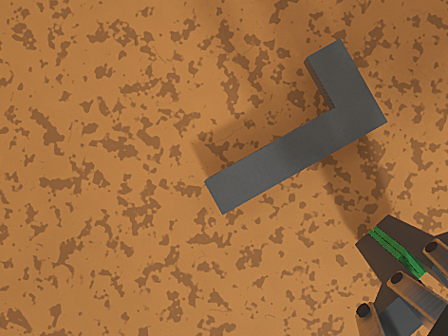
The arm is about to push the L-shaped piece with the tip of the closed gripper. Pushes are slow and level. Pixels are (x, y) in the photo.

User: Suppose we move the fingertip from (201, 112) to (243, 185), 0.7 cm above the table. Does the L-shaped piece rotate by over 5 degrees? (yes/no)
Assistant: yes
